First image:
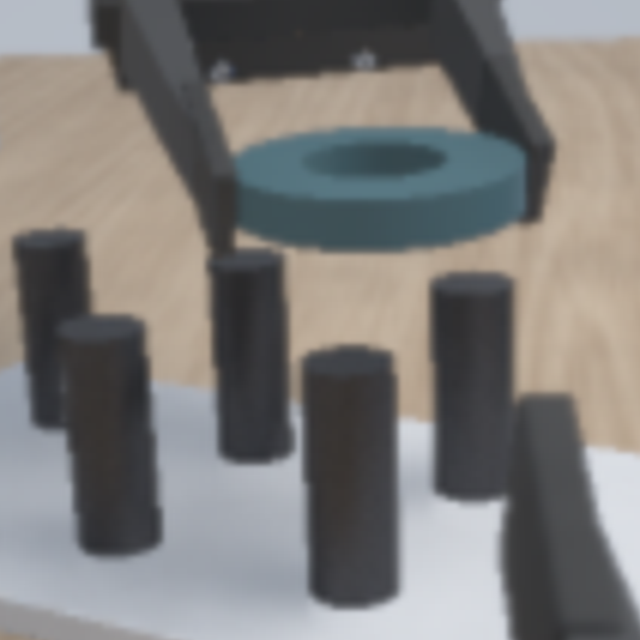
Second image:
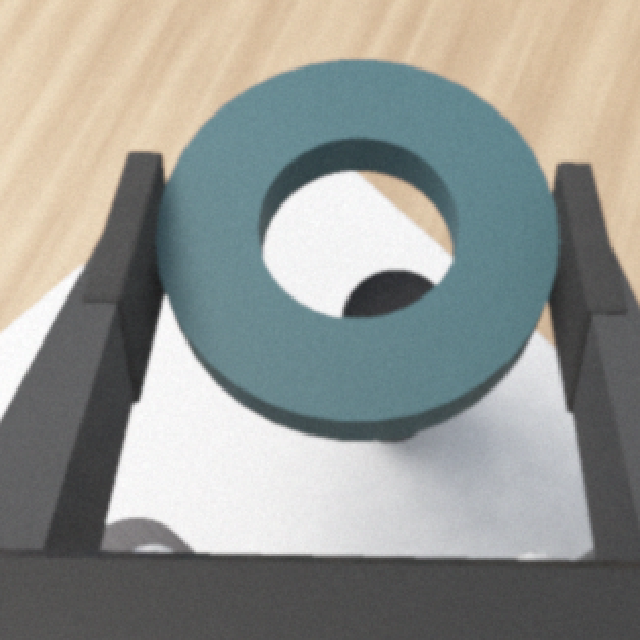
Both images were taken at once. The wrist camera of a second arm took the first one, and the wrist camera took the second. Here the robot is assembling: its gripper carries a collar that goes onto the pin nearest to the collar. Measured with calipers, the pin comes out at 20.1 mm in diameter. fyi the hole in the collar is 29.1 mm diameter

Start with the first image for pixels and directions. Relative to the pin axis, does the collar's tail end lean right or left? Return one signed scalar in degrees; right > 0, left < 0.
1
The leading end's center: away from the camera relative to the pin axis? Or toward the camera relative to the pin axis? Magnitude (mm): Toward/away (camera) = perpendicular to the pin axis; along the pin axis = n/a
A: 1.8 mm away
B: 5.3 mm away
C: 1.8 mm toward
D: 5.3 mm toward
A
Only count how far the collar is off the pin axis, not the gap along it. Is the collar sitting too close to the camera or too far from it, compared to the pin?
Too far
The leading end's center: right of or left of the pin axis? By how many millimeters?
Right, 6.6 mm
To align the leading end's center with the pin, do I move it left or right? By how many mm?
Left, 6.6 mm
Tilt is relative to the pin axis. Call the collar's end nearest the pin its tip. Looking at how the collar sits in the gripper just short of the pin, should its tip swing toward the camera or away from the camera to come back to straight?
Its tip should swing 2° toward the camera.
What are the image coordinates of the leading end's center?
(375, 210)
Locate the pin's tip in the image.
(347, 359)
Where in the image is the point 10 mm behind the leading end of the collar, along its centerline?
(374, 160)
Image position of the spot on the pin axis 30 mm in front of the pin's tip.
(342, 215)
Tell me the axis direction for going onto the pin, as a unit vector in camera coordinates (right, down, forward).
[0.05, 0.93, 0.37]
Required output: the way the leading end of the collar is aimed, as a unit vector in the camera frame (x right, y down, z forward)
[0.04, 0.91, 0.40]
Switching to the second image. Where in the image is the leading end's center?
(358, 254)
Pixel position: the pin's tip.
(396, 320)
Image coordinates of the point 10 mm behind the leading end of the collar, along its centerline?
(358, 224)
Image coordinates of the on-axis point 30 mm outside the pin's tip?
(403, 255)
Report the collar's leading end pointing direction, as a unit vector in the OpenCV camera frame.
[-0.02, 0.47, 0.88]
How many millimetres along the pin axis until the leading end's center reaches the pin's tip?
30.3 mm
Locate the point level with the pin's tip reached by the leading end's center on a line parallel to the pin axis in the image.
(358, 319)
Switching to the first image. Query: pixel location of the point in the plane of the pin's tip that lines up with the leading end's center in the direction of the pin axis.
(379, 356)
